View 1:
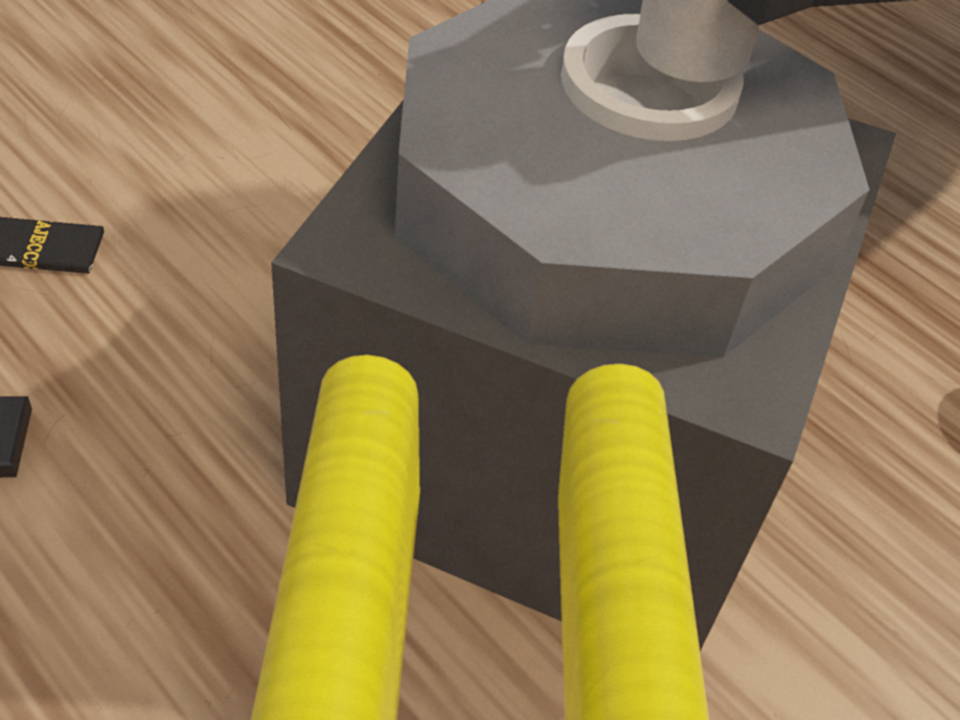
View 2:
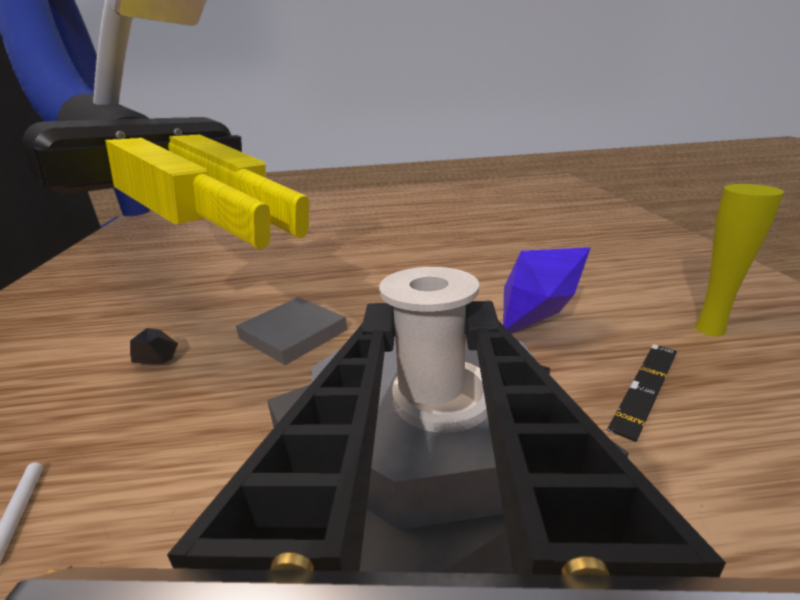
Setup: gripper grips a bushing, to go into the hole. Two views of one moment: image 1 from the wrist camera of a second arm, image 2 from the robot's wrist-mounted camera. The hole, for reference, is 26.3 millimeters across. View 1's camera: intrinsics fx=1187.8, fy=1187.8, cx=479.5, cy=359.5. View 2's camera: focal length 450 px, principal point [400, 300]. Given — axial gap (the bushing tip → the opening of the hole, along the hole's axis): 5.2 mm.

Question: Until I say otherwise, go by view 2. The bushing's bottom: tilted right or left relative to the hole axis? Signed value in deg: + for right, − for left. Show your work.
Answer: Bottom at [431, 383]
30 mm back along its center line: [429, 296]
If it were straight, that would be at [429, 298]
The difference has a component of 0.1 px left
At about 3.53 px/mm, that's 0.1 / 3.53 = 0.0 mm
Its rear end leans asin(0.0 / 30) = 0° that way
=> 0
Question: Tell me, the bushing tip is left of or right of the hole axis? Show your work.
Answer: Bottom at [431, 383], hole at [442, 387]
Gap along the axis ≈ 5.2 mm
Pushed straight in, it lands at [431, 397]
Its miss has a component of 11.4 px left
Scale that way ≈ 3.11 px/mm
Offset = 11.4 / 3.11 = 3.7 mm
=> Left
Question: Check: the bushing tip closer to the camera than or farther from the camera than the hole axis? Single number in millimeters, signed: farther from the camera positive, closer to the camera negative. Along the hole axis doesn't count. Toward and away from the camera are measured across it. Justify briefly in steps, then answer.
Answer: View 2: bottom at [431, 383], hole at [442, 387]
View 1: bottom at [693, 45], hole at [653, 66]
Let g be the gap along the axis, d the offset away from view 2's camera, and s the offset to the right in view 2
s ≈ -3.7 mm
In view 2 it looks 1.0 mm out along the axis: 0.79 g + 0.62 d + 0.01 s = 1.0
In view 1 it looks 4.9 mm out along the axis: 0.83 g - 0.4 d + 0.39 s = 4.9
Solving: g = 5.2 mm, d = -5.0 mm
=> -5.0
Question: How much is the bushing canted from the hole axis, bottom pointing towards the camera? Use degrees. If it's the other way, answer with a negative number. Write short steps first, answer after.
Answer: If it were straight, the bushing would be seen about 52° from end-on
It's seen about 55° from end-on
Its rear end leans 55 - 52 = 3° farther from the camera, so its bottom points closer to the camera
=> 3
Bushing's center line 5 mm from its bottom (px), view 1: [698, 22]
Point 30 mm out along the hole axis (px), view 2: [442, 306]
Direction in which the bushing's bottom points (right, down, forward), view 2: [0.05, 0.91, 0.41]
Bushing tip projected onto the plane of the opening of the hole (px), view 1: [687, 69]
